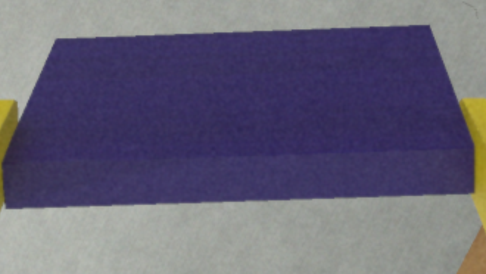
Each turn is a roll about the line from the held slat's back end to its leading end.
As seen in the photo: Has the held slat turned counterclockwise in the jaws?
yes
